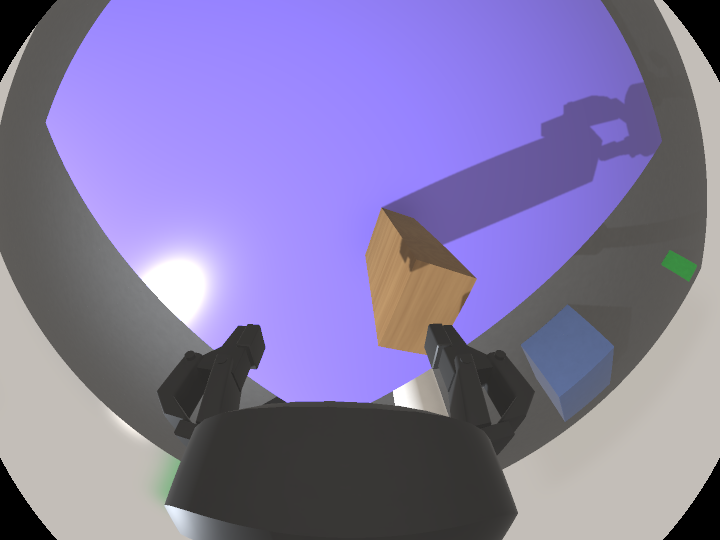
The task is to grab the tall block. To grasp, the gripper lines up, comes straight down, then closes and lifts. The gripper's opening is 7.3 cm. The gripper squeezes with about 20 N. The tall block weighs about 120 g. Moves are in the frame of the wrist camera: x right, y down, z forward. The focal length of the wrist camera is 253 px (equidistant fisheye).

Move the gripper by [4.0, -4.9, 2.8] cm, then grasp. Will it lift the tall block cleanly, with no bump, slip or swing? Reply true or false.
false

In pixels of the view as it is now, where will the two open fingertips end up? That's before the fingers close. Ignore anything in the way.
[352, 234] and [478, 236]

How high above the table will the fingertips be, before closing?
9.4 cm
